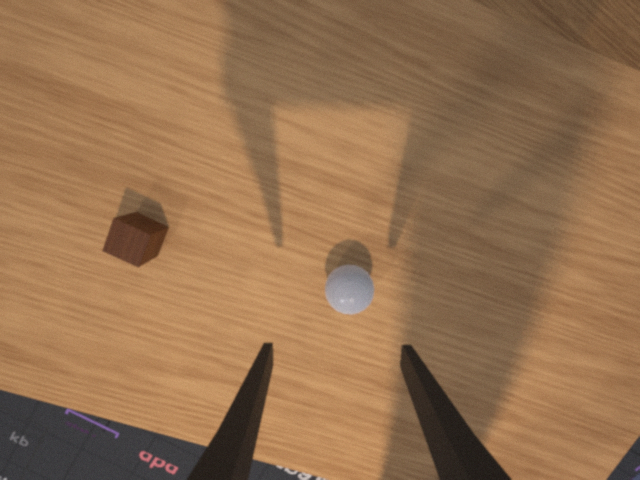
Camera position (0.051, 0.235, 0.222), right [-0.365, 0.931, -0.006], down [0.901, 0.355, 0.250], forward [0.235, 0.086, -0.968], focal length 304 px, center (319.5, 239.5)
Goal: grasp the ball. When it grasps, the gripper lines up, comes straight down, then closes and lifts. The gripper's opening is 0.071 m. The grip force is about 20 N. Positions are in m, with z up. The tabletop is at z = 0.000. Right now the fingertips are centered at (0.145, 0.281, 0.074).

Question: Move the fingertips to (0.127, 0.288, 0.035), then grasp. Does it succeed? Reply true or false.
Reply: false

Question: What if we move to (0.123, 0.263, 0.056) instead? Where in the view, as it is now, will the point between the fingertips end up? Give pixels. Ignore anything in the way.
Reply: (322, 295)

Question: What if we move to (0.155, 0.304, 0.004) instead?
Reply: (355, 320)

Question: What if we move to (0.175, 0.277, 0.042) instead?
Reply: (312, 359)

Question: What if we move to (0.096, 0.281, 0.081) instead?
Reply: (375, 282)

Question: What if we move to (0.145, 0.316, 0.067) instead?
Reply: (391, 365)
